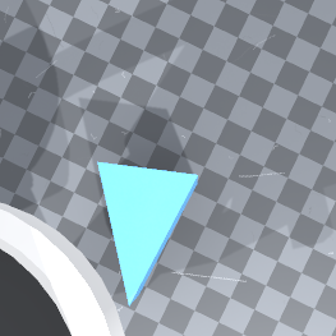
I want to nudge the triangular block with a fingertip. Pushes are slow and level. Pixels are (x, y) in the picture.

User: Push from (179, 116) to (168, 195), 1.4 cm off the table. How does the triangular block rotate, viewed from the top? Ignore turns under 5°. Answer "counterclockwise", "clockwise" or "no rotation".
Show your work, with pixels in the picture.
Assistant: In the picture, it goes mostly down.
The center of mass is at (145, 215).
The push's line passes right of the center of mass.
Pushing down, right of the center of mass, turns it clockwise.
Answer: clockwise
